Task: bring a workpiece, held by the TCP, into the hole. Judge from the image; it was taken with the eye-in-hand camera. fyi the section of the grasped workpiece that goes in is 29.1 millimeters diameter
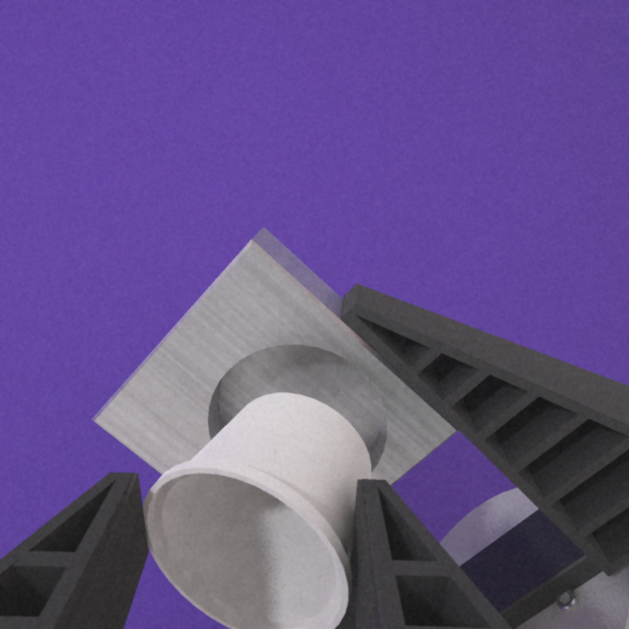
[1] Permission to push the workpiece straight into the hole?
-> No. Swing the workpiece's tail end 15 degrees to the right and 9 degrees toward the viewer, pivoting on its leading end. Then guide it straight in.
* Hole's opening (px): (296, 428)
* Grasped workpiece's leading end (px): (299, 456)
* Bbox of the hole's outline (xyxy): [208, 345, 386, 503]
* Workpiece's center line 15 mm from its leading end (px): (268, 510)
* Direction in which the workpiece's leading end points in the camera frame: [0.35, -0.40, 0.84]
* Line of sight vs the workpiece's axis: 45 degrees
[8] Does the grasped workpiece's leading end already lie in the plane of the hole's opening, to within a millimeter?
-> No
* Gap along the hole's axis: 12.5 mm
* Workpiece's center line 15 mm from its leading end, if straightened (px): (291, 506)
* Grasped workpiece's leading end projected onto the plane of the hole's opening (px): (305, 423)
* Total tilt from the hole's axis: 17 degrees
